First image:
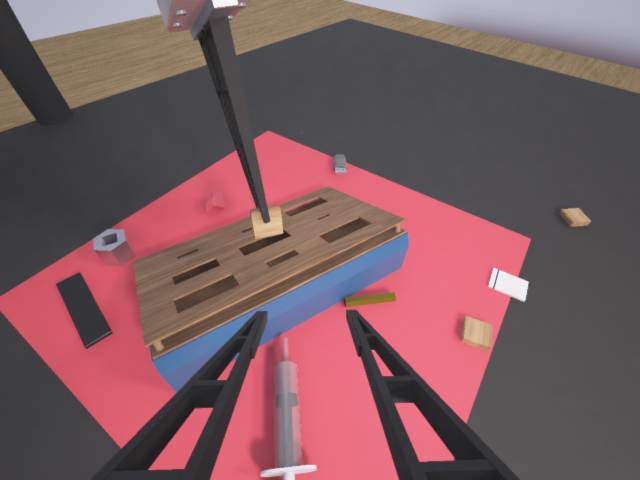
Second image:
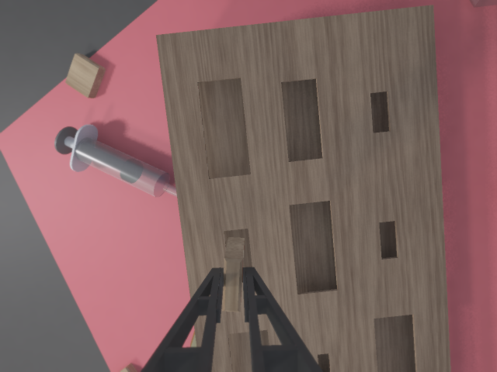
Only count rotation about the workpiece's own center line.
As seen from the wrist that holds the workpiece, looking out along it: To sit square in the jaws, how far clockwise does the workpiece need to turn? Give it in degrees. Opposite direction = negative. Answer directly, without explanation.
-3.0

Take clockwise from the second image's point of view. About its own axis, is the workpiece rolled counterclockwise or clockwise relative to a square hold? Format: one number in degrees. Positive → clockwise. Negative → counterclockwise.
3.0
